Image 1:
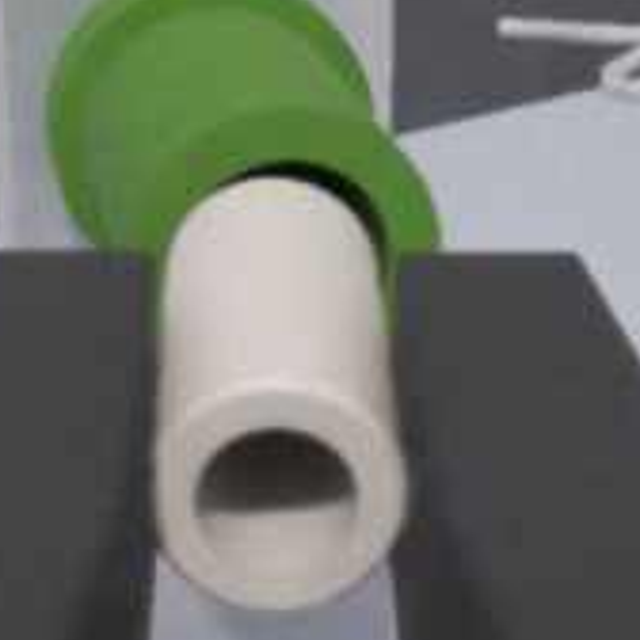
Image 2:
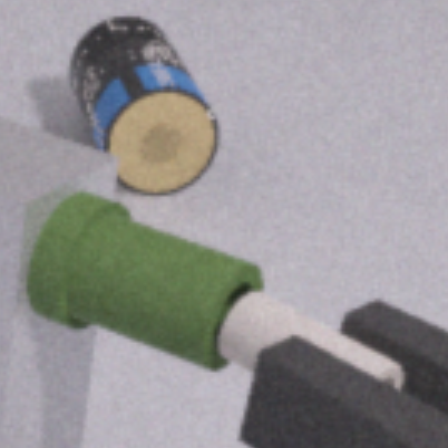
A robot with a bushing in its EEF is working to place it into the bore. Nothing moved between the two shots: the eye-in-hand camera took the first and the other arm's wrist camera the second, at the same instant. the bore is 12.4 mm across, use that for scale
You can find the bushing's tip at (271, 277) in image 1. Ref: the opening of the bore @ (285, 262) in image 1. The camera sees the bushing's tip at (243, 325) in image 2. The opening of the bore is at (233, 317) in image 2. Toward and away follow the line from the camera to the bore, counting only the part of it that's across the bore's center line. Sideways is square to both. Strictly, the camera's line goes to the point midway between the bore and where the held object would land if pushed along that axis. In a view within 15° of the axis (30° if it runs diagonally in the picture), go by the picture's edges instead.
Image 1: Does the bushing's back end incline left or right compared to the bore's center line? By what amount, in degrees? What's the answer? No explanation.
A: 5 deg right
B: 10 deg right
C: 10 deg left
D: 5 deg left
C
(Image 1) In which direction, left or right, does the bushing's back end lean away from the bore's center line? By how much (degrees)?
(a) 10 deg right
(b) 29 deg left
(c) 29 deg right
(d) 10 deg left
d
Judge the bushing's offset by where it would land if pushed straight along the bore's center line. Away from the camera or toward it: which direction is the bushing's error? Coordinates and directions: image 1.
Toward the camera.
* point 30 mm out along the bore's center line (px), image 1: (407, 477)
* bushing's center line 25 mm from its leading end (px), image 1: (275, 482)
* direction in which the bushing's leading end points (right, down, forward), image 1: [0.00, -0.37, 0.93]
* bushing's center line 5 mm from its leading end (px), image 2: (267, 338)
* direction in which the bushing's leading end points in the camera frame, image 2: [-0.67, -0.48, 0.57]
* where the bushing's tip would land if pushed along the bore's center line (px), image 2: (229, 320)
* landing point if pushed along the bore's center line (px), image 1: (263, 263)
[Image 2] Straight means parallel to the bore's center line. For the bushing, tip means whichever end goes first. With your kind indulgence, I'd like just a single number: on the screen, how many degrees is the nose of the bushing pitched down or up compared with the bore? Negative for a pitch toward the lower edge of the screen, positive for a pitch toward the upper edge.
+7°
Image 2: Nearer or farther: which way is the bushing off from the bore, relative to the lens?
Nearer
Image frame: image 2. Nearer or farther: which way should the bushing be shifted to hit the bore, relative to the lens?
Farther
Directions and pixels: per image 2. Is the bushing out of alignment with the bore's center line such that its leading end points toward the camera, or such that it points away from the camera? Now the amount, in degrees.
away, 7 deg
